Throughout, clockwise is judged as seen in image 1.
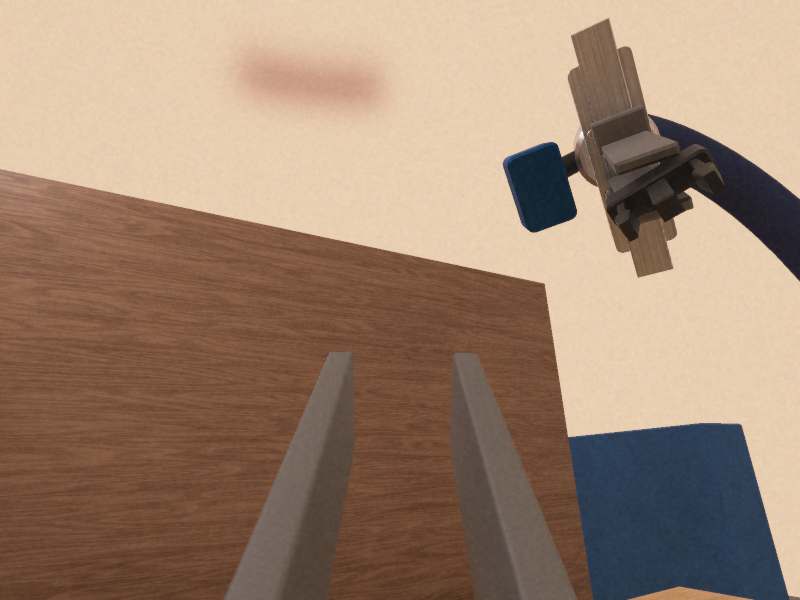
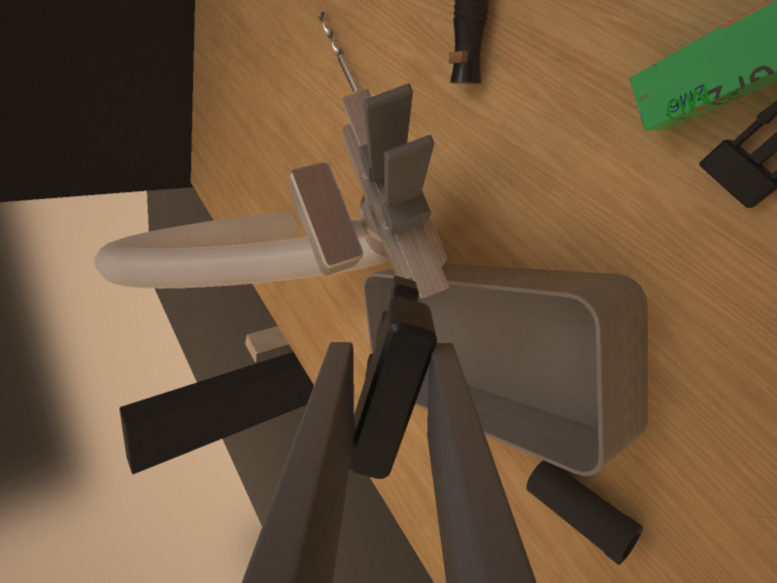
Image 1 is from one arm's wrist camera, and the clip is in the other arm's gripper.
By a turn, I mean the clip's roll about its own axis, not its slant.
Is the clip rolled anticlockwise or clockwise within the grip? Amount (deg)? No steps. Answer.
Anticlockwise, 16°
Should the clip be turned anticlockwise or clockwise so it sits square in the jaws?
Clockwise
